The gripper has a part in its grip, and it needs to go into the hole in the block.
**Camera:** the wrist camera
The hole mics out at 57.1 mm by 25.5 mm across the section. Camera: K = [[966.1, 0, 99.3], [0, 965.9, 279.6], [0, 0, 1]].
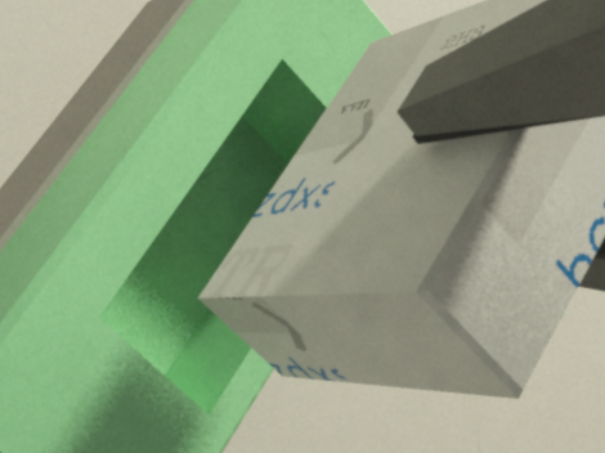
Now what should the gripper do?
It's lined up and straight, so slide it straight in.

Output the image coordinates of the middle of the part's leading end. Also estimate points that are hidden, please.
[324, 204]

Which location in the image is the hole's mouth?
[246, 231]

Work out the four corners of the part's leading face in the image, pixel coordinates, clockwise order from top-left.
[368, 50], [432, 123], [278, 369], [201, 297]

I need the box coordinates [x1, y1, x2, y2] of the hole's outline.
[99, 58, 372, 414]

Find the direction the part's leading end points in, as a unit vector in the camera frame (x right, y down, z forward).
[-0.43, 0.03, 0.90]

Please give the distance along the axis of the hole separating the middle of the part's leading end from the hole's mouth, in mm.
22.4 mm

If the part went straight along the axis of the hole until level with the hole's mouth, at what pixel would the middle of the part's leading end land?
[236, 219]

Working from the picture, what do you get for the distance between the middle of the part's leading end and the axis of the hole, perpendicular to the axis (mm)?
2.8 mm
